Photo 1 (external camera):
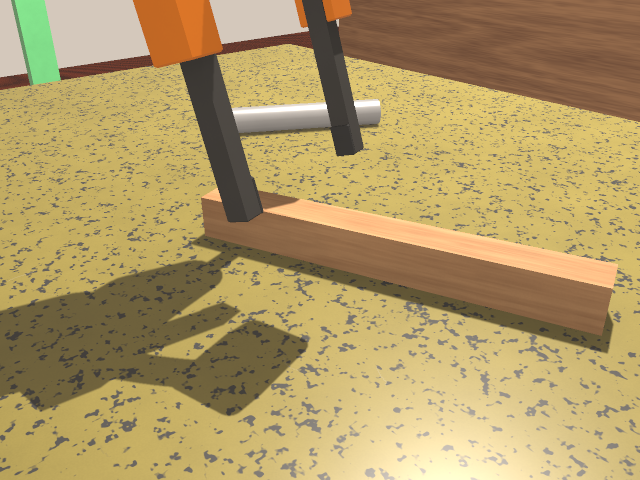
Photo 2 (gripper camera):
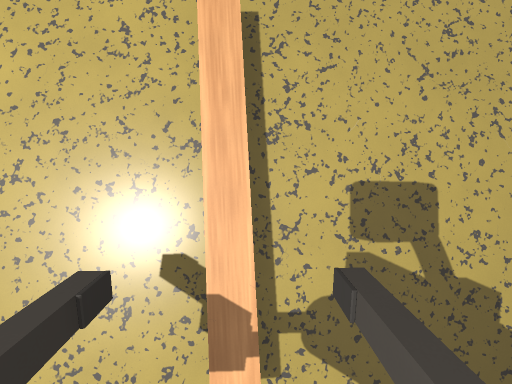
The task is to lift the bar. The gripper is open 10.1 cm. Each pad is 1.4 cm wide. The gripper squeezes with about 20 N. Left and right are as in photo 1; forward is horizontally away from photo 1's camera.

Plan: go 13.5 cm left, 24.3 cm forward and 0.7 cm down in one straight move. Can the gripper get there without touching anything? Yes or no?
Yes
